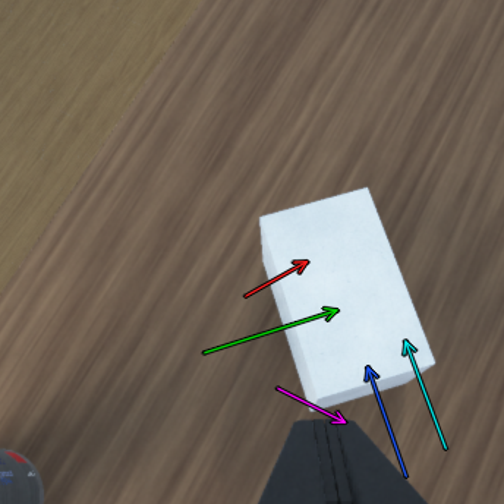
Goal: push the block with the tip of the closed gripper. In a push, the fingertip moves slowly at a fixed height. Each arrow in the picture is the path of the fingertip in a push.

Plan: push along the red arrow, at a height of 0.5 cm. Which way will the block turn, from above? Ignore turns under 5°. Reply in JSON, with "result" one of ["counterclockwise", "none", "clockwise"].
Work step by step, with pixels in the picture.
The push goes from (245, 296) to (306, 261).
In the picture, it goes mostly right.
The center of mass is at (337, 305). Projected to the push's height, it's at (333, 317).
The push's line passes above the center of mass.
Pushing right, above the center of mass, turns it clockwise.
Answer: {"result": "clockwise"}
